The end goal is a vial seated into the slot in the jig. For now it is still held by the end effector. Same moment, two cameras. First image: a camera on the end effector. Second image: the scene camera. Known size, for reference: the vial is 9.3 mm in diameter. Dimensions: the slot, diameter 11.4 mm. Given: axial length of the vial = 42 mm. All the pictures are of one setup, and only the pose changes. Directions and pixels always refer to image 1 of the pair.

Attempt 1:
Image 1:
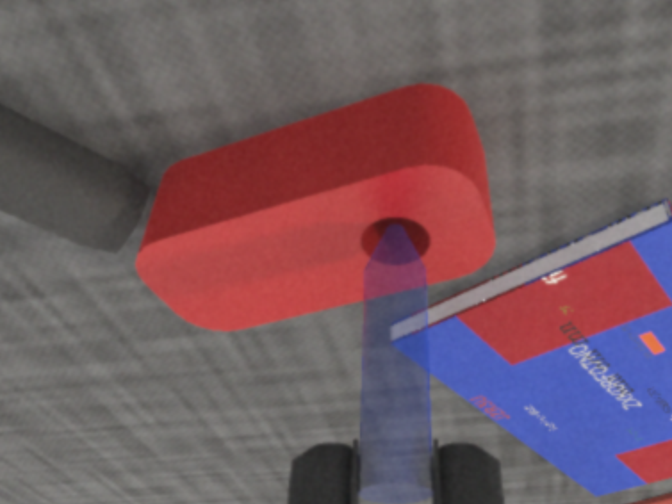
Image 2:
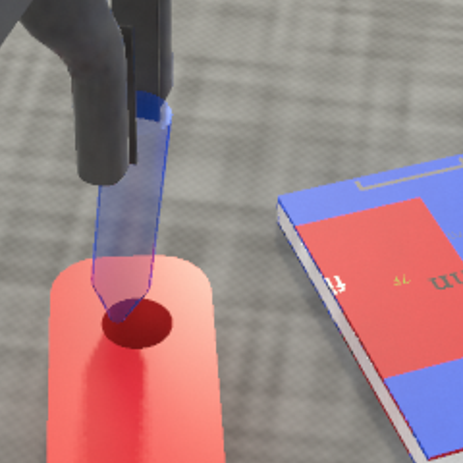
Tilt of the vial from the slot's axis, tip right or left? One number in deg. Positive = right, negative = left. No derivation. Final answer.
0
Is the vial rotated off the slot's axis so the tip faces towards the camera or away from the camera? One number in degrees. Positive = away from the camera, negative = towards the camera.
-6

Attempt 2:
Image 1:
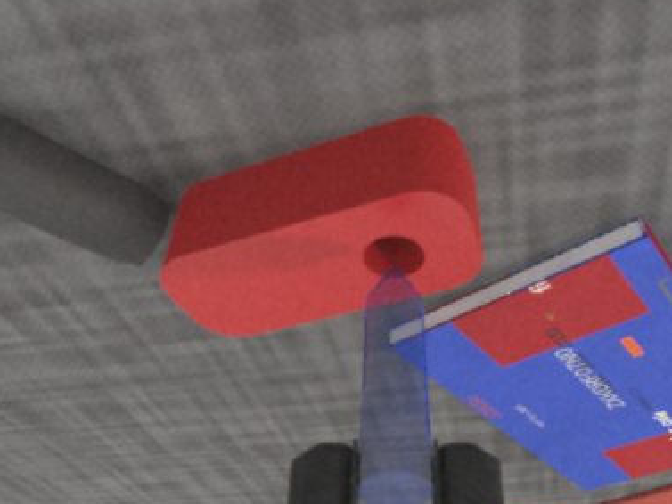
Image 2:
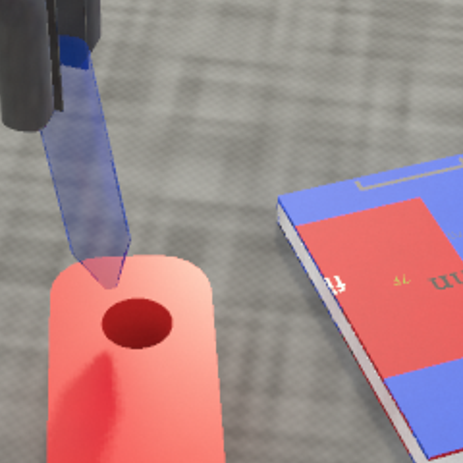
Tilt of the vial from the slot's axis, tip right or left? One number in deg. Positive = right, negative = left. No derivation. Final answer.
0
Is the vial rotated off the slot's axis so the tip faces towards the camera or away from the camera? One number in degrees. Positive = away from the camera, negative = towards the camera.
9
